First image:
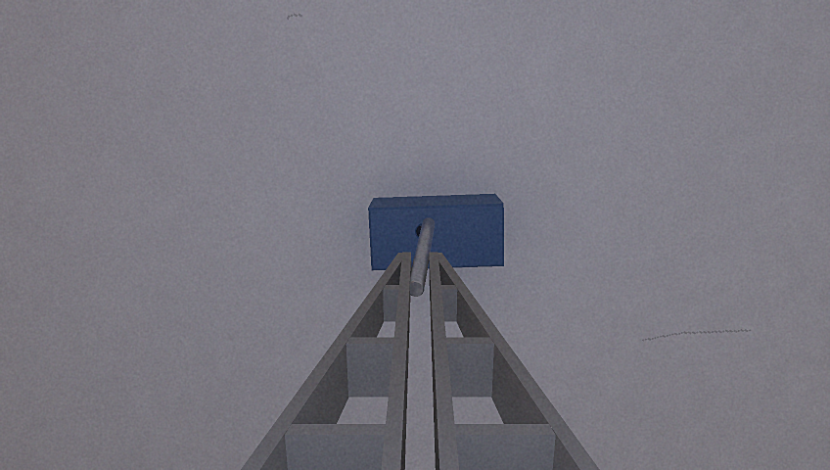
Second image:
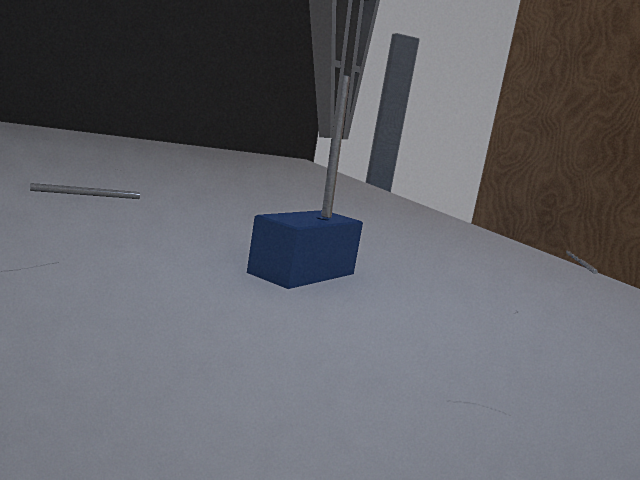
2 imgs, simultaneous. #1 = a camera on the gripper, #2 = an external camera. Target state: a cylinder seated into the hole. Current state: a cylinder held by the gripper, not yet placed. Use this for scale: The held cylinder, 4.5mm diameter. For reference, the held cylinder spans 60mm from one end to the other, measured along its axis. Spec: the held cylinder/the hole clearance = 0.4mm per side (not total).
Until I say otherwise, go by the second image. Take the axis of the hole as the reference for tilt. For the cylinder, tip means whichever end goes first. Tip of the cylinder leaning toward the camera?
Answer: Yes

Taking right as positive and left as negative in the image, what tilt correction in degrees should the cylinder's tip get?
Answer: -2.0°

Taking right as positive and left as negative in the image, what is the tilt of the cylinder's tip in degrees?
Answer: 2.0°

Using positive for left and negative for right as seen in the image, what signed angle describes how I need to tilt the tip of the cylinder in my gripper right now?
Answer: 2.0°

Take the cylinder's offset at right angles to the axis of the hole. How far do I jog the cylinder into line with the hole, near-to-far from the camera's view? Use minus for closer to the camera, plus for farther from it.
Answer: +3.4 mm

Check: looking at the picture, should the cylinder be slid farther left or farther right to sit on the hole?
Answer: Farther left

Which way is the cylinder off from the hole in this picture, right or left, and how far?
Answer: Right, 1.5 mm
